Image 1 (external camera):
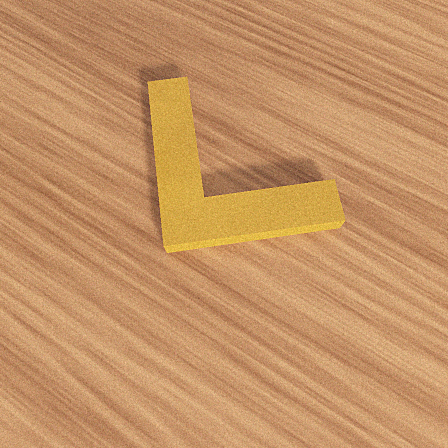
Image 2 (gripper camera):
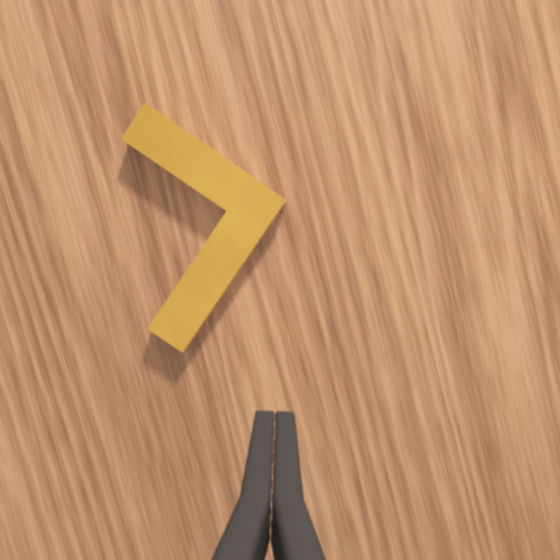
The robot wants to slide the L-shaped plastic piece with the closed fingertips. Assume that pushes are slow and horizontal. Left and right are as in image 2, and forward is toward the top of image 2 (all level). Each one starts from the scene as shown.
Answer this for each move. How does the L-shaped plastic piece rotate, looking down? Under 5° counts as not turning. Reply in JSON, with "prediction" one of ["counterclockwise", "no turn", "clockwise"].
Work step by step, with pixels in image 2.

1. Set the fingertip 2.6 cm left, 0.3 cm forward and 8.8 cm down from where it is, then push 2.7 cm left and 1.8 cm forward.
Center of mass: (205, 222)
Path: (225, 359) to (172, 323)
Looking along the push, its line passes 5.1 cm left of the center of mass.
Pushing on the left turns it clockwise.
Answer: {"prediction": "clockwise"}

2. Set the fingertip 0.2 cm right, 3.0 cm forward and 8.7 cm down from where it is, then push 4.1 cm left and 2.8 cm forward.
Center of mass: (205, 222)
Path: (280, 307) to (198, 251)
Looking along the push, its line passes 1.4 cm left of the center of mass.
Pushing on the left turns it clockwise.
Answer: {"prediction": "clockwise"}

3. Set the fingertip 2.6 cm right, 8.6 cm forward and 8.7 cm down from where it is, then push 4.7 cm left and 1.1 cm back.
Center of mass: (205, 222)
Path: (328, 193) to (233, 215)
Looking along the push, its line passes 0.1 cm right of the center of mass.
That leaves almost no lever to turn it.
Answer: {"prediction": "no turn"}
